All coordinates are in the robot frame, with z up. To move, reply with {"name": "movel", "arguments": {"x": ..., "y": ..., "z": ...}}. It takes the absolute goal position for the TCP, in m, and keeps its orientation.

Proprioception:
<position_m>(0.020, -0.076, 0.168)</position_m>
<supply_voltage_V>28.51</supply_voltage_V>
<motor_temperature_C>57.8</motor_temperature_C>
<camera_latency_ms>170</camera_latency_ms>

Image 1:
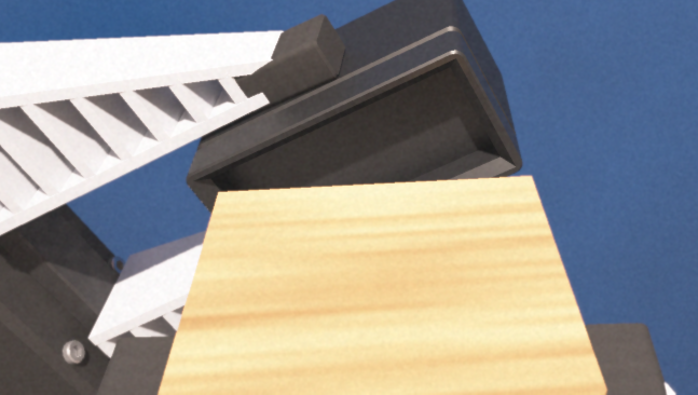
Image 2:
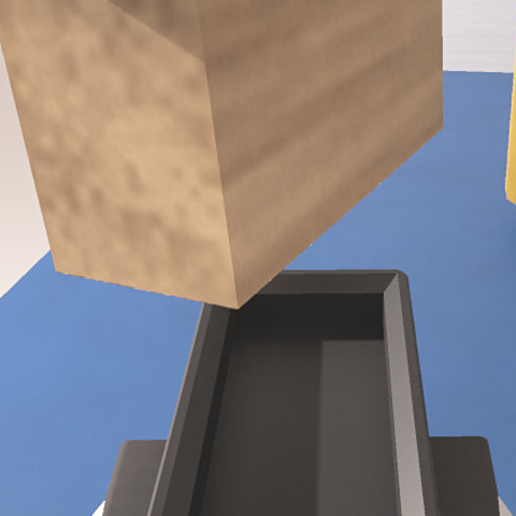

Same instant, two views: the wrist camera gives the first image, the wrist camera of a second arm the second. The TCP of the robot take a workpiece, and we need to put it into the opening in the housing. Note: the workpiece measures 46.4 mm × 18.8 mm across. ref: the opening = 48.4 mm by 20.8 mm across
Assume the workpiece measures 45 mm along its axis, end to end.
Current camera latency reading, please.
170 ms
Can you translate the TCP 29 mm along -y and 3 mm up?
{"name": "movel", "arguments": {"x": 0.020, "y": -0.105, "z": 0.171}}
